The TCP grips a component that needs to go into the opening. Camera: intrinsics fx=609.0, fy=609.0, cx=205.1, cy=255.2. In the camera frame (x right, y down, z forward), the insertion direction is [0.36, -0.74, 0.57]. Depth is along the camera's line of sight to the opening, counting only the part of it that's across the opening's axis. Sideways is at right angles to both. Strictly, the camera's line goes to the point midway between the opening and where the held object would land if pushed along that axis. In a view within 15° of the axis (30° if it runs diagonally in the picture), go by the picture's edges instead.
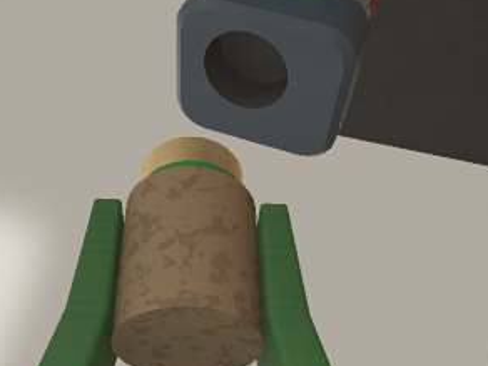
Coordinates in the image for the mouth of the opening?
[245, 71]
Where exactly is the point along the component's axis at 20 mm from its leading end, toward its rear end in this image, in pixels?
[189, 250]
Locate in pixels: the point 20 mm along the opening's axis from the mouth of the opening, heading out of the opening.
[214, 124]
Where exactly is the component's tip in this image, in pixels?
[192, 172]
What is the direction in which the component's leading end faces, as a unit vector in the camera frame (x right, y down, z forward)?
[0.01, -0.80, 0.60]
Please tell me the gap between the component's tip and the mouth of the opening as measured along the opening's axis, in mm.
33
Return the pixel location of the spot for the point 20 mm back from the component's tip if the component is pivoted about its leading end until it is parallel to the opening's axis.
[151, 243]
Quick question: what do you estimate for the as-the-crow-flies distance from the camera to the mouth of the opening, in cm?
14.9 cm
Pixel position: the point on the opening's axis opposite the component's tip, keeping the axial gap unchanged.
[191, 165]
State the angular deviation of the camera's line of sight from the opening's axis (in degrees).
39
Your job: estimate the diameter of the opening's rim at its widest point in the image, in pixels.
89
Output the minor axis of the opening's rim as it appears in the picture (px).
72
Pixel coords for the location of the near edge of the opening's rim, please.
[263, 38]
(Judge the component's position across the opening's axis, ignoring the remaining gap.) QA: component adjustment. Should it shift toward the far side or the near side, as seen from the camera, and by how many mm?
Near side, 2 mm
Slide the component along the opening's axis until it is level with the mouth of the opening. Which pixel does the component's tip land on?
[244, 78]
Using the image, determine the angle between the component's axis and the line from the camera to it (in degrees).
46
